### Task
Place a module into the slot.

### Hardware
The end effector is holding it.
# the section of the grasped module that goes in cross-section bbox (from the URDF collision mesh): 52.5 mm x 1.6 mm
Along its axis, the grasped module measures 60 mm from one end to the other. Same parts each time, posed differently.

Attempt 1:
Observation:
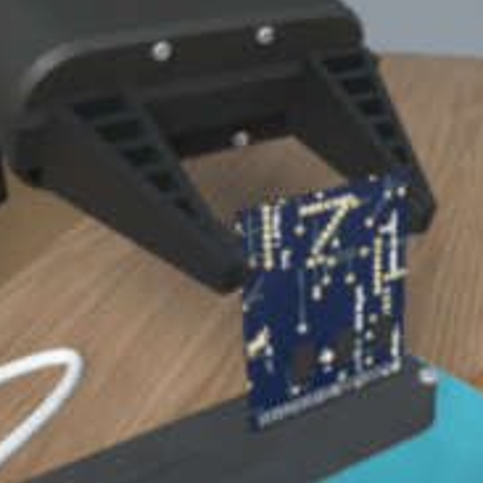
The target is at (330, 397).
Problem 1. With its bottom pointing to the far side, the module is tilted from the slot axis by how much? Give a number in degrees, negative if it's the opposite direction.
0

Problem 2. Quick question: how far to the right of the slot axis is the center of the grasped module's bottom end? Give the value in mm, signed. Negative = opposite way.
0.0

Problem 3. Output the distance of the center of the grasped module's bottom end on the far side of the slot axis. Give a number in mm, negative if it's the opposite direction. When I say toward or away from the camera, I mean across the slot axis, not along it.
0.0
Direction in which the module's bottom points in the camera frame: [-0.02, 0.86, 0.52]

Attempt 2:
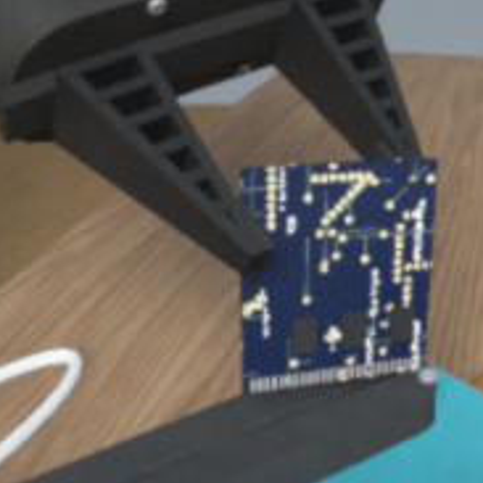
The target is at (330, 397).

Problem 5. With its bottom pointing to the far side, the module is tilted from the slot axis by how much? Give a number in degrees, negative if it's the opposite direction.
-4

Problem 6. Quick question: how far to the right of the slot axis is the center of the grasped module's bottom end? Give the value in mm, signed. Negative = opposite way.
1.6

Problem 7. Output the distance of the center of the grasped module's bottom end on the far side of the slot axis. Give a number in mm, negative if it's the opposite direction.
-2.8
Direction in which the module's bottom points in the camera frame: [-0.06, 0.89, 0.45]

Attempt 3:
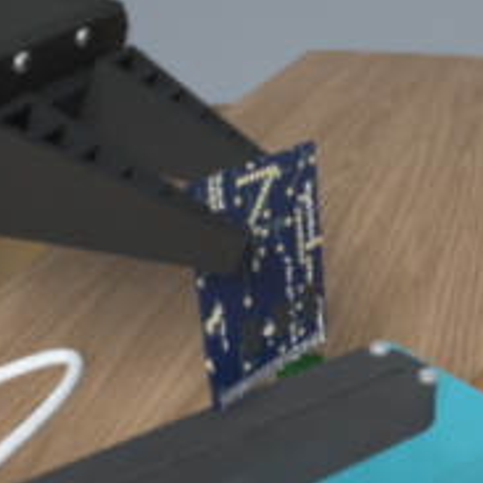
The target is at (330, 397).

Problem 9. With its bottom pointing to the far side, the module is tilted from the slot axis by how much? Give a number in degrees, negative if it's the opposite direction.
-4

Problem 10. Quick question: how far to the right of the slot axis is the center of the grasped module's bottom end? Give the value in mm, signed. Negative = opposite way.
-15.4

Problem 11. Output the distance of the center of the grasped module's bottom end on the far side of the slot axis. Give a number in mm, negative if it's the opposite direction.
5.3
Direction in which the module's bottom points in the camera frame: [0.03, 0.89, 0.46]

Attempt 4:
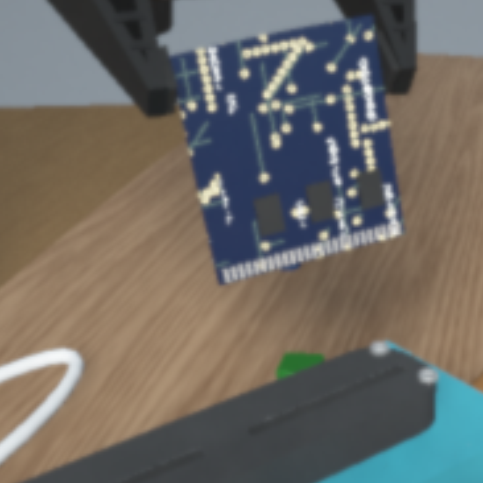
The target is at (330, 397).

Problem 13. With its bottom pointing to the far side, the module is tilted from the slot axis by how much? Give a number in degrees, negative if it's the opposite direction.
-4

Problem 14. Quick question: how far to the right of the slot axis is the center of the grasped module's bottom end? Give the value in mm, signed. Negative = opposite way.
-3.6

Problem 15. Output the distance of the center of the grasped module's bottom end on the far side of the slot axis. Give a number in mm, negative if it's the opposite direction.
5.3
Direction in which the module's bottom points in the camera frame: [0.14, 0.88, 0.46]

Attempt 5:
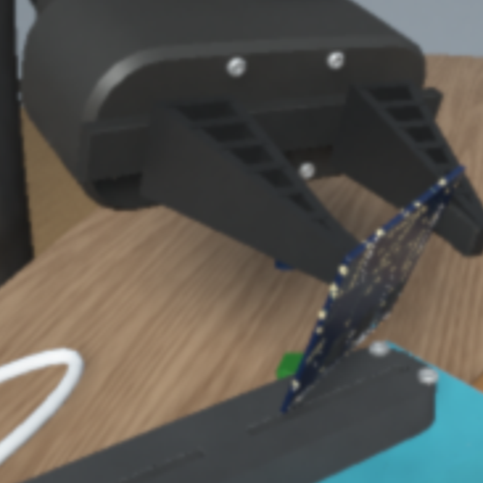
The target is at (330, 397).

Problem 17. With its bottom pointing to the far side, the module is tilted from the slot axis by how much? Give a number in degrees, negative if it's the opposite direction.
23

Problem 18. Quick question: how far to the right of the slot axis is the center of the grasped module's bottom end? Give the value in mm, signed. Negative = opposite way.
2.4

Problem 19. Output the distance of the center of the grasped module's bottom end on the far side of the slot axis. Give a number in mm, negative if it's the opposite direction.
6.6
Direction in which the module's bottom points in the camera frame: [-0.34, 0.56, 0.75]

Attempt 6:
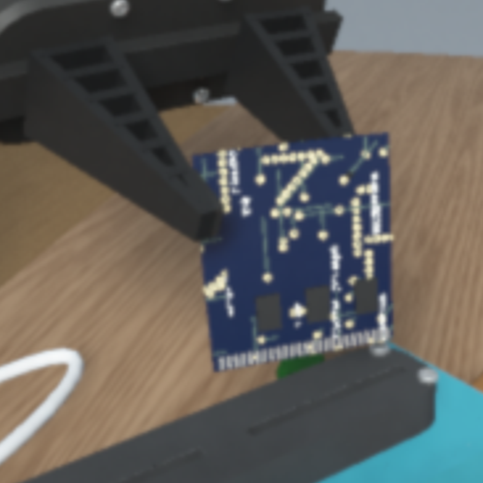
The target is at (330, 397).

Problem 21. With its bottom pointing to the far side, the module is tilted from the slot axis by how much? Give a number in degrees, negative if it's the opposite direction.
-3

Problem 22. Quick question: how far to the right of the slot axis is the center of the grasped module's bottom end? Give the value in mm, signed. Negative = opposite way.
-6.8

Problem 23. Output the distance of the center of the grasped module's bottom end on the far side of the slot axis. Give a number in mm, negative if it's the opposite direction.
6.9
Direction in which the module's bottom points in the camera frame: [0.01, 0.88, 0.47]

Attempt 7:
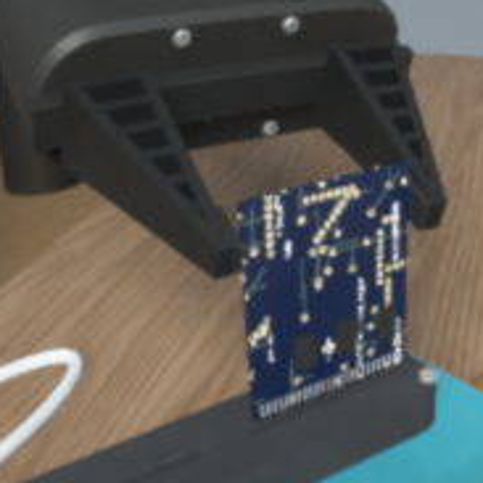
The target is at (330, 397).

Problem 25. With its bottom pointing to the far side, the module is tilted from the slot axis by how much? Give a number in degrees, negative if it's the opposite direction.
0

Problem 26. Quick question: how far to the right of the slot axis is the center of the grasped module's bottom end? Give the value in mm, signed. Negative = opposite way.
0.5

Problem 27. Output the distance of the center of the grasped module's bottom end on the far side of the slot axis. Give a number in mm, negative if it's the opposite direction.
0.5
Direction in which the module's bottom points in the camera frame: [-0.02, 0.86, 0.52]

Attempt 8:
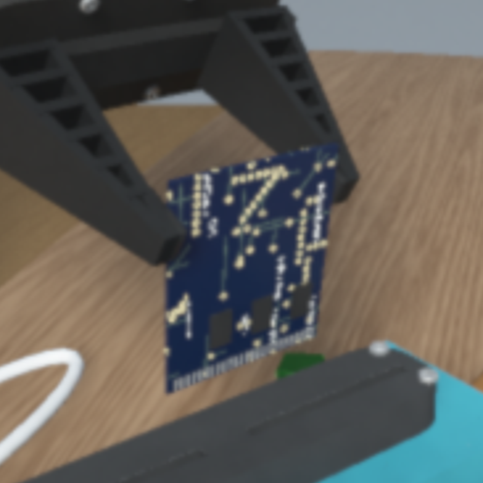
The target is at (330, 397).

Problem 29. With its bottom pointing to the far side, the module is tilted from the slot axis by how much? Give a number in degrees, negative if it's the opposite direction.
5

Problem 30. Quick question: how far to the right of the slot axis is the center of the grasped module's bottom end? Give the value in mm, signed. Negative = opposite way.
-23.6

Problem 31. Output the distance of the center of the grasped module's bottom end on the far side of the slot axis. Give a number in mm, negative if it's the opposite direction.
5.7
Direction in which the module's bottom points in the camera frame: [-0.15, 0.81, 0.57]
